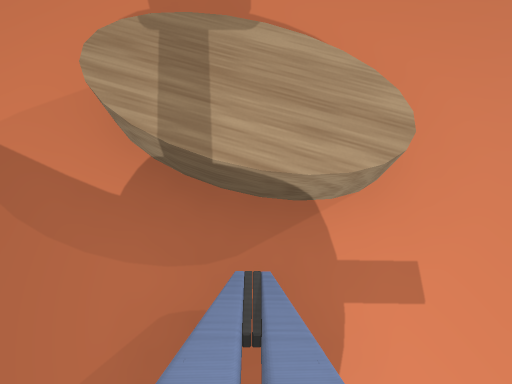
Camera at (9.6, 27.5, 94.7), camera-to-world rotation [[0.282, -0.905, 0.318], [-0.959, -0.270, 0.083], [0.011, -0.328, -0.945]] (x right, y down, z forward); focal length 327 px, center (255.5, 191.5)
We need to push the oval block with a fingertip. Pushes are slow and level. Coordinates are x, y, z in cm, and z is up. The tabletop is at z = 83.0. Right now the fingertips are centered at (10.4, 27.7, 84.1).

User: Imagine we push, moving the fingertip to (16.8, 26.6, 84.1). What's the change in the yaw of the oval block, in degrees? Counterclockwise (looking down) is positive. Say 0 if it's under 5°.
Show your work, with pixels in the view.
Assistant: The push goes from (252, 277) to (332, 115).
In the view, it goes mostly up.
The center of mass is at (243, 107).
The push's line passes right of the center of mass.
Pushing up, right of the center of mass, turns it counterclockwise.
Answer: 30

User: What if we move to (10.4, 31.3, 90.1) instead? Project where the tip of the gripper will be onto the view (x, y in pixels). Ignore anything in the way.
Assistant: (27, 175)

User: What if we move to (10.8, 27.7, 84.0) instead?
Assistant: (256, 264)
